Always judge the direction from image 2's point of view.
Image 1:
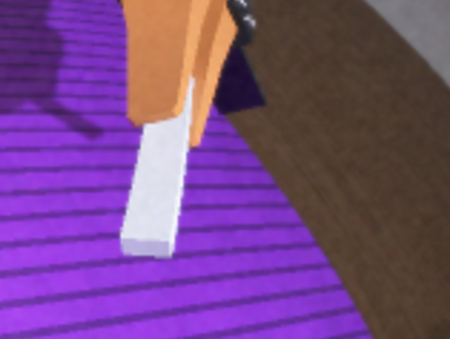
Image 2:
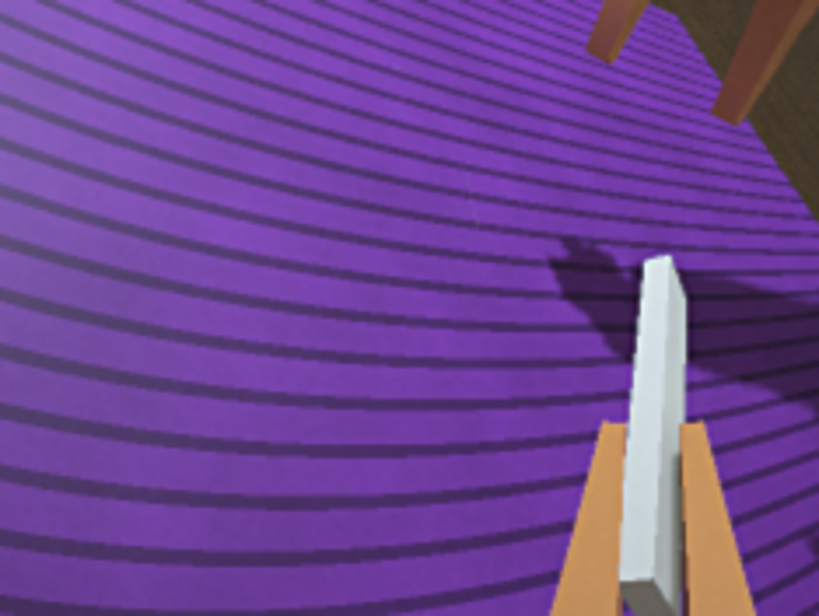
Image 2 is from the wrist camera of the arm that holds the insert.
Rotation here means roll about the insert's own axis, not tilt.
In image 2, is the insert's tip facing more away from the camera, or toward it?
Away
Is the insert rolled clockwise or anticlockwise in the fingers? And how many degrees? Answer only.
Anticlockwise, 17°
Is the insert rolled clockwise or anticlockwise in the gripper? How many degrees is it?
Anticlockwise, 17°
